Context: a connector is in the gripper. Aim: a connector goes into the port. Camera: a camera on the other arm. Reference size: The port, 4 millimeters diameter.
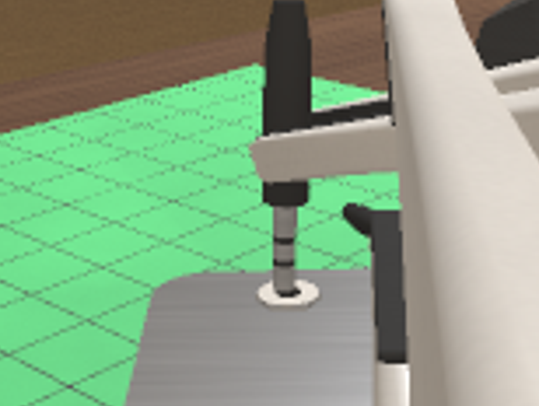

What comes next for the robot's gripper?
Tilt the connector's back end 2° left and 4° toward the camera, pivoting on its bottom. Shift the connector 0.07 cm right. Then push it straight in.
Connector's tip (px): x=283, y=289
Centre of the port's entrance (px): x=288, y=292
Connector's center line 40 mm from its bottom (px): x=288, y=26
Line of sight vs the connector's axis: 69°
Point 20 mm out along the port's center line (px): x=285, y=166
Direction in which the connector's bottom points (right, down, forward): [-0.02, 0.98, 0.21]
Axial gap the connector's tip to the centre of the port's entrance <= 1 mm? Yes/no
Yes
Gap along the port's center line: 0.02 cm
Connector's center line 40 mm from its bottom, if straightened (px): x=278, y=30
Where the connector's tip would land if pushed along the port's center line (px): x=283, y=291
